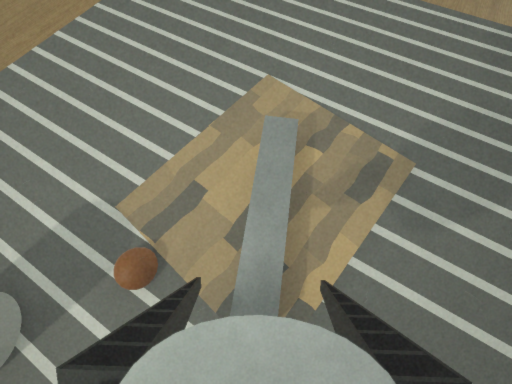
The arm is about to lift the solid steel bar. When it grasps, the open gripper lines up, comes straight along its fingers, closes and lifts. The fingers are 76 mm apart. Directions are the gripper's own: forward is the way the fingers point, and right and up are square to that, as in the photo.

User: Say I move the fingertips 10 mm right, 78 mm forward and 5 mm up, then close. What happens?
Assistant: It swings in the fingers, since they grip too far from its center of mass.
